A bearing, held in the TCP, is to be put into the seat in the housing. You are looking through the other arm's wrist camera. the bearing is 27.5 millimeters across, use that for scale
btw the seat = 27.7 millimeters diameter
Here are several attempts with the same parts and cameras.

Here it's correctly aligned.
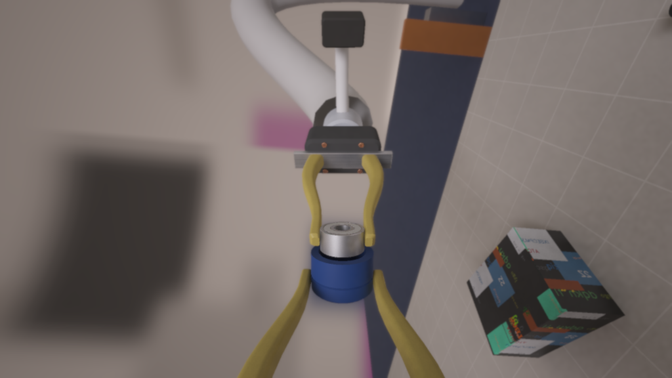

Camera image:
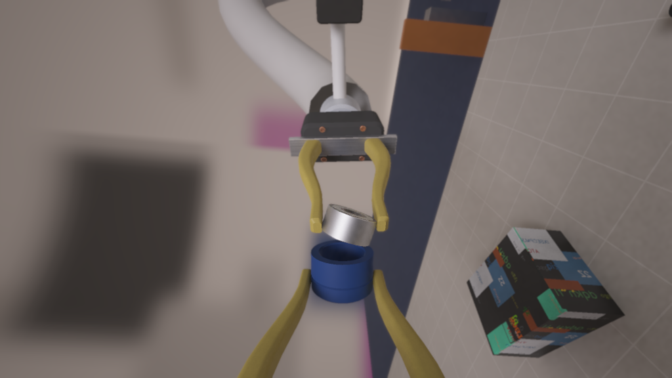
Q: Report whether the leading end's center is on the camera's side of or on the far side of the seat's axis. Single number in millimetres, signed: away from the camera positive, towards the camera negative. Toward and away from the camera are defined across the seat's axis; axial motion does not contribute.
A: -20.0
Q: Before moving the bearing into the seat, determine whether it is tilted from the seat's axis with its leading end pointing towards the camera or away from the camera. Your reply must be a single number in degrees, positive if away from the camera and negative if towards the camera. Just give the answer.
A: -6
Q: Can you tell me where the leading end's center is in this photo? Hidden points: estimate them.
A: (345,235)
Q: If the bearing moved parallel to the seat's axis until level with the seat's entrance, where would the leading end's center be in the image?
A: (344,265)
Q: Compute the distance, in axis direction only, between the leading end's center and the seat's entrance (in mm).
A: 17.2 mm

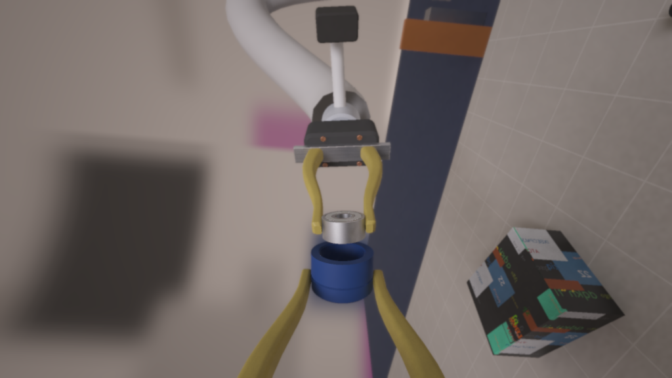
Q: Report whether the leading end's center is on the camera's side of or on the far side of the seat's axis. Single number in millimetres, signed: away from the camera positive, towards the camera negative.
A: +5.5
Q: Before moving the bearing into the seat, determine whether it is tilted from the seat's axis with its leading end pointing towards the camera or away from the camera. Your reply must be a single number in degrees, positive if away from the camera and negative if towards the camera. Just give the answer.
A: 0
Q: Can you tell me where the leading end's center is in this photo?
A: (343,235)
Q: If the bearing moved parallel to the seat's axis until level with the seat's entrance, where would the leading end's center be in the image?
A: (343,247)
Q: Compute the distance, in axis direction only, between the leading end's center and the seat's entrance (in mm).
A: 7.9 mm

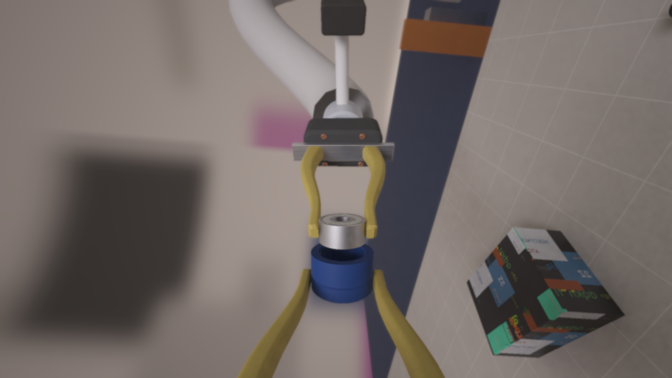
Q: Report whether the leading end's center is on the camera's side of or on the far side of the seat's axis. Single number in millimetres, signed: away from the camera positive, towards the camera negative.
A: -6.4
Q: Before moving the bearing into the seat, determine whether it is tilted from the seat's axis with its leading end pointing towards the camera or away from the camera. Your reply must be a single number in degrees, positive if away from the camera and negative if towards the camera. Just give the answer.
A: 0
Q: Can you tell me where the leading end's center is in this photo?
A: (342,240)
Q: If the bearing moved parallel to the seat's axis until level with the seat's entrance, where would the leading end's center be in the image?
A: (342,255)
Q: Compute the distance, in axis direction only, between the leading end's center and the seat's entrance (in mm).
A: 9.2 mm

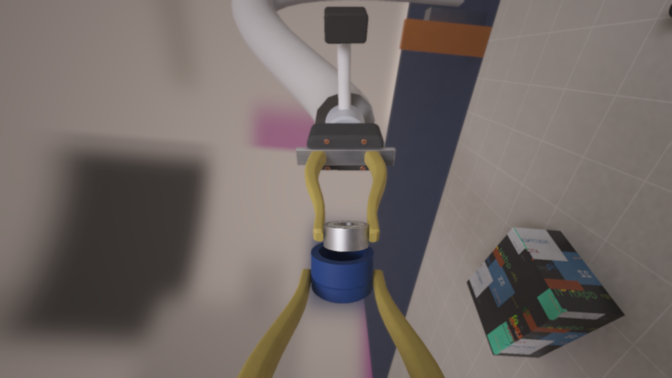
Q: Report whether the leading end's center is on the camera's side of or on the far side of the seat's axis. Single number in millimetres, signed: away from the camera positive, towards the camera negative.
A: -1.4
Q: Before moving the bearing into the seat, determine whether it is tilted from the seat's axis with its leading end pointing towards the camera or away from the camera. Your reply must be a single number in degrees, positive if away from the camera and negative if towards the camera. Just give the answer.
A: -7
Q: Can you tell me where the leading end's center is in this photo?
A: (346,245)
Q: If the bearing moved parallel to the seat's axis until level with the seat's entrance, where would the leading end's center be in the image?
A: (346,251)
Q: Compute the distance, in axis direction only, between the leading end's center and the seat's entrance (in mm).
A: 4.3 mm
